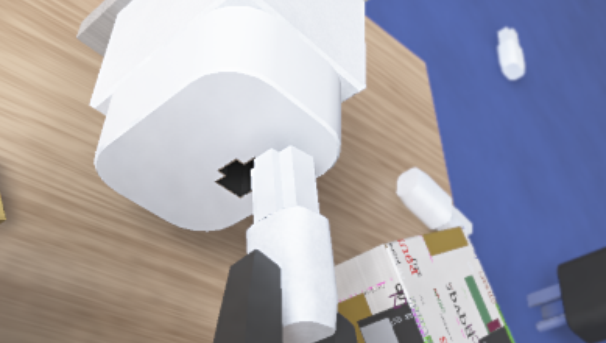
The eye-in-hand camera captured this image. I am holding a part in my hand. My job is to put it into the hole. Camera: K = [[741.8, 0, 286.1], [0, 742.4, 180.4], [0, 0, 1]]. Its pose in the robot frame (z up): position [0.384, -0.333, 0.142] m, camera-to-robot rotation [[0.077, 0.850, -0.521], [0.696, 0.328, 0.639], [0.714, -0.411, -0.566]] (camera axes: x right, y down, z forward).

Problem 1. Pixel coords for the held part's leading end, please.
[281, 162]
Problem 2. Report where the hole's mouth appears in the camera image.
[247, 178]
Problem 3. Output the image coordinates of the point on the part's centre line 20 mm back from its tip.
[289, 248]
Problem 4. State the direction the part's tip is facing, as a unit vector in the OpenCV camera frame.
[-0.08, -0.84, 0.54]
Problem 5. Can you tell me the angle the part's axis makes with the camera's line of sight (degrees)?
56°
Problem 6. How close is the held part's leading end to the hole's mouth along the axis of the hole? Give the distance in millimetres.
2 mm
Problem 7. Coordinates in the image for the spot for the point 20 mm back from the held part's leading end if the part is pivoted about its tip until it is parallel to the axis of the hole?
[275, 242]
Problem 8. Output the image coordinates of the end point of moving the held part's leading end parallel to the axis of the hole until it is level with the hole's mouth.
[282, 154]
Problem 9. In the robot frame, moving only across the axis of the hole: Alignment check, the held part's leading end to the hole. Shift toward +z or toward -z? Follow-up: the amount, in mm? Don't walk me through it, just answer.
-z, 11 mm
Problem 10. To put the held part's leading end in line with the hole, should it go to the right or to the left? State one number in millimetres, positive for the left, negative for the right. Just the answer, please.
7
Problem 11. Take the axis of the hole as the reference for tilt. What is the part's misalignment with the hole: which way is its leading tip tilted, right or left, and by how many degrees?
Left, 8 degrees
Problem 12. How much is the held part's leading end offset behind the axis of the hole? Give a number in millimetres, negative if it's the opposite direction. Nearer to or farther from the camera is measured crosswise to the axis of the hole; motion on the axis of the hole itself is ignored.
-9
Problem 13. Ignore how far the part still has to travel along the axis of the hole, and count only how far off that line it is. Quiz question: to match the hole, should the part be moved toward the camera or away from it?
Away from it
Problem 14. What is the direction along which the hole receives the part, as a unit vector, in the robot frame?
[-0.98, 0.19, 0.00]
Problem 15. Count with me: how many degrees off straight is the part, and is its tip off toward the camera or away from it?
6 degrees, toward the camera.
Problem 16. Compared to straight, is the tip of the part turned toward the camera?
Yes
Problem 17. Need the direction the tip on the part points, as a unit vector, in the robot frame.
[-1.00, 0.01, -0.01]
